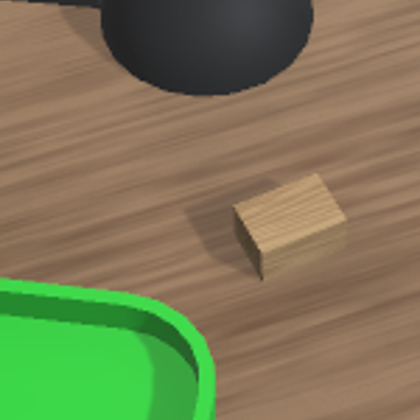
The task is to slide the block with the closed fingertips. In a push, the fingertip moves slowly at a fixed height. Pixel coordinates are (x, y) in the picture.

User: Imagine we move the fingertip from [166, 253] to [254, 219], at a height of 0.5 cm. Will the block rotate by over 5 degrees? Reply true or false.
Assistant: true
